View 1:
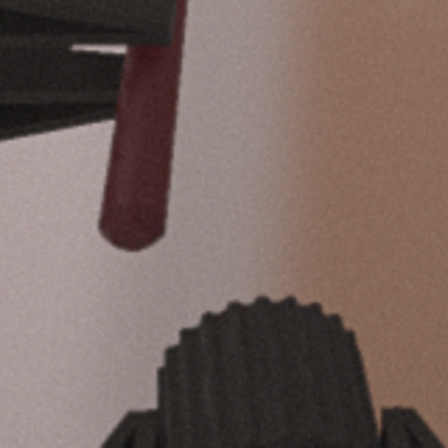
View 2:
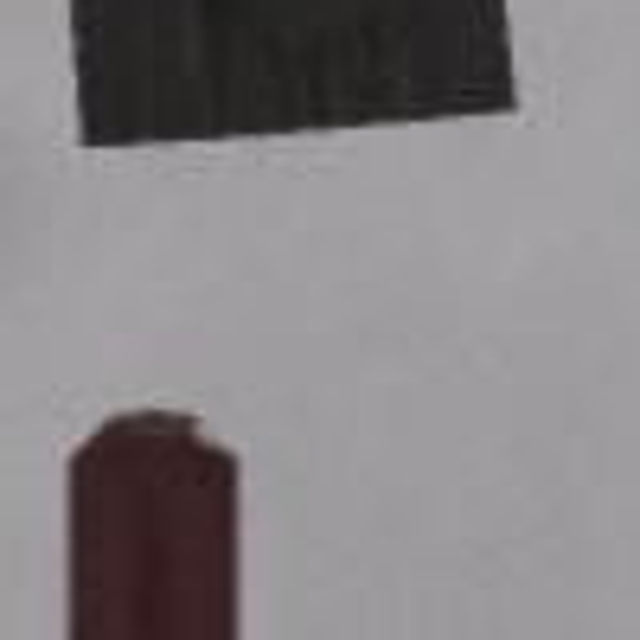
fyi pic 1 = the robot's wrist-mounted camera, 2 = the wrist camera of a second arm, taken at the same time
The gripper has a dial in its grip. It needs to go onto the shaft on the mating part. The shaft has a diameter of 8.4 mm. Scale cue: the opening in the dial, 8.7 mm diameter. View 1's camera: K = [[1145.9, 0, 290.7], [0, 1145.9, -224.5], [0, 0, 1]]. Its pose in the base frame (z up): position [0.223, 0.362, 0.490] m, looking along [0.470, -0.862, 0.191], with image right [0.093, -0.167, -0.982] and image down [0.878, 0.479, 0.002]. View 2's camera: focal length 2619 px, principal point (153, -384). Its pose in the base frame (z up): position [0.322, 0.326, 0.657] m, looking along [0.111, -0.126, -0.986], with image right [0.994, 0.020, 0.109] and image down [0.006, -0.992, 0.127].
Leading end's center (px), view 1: (259, 371)
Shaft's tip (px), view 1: (130, 239)
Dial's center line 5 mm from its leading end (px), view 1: (264, 410)
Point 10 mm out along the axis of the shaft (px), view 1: (121, 311)
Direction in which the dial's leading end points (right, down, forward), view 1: [-0.14, -0.39, 0.91]
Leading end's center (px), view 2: (298, 128)
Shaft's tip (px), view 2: (153, 422)
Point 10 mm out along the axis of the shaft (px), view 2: (153, 215)
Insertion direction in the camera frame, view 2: [0.00, 1.00, -0.06]
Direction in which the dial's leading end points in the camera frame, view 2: [0.09, 0.98, -0.18]
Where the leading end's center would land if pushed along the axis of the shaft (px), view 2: (299, 350)
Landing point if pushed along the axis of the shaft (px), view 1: (260, 283)

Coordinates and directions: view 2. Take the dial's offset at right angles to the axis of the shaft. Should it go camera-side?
Yes.

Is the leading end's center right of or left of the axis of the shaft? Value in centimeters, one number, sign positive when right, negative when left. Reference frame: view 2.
0.8

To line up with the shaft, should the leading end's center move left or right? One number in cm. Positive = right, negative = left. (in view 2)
-0.8

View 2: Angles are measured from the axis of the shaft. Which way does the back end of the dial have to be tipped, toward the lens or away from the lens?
Toward the lens

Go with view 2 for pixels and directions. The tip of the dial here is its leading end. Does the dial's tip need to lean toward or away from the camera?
It needs to lean away from the camera.

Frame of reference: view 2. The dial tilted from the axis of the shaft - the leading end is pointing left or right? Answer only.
Right
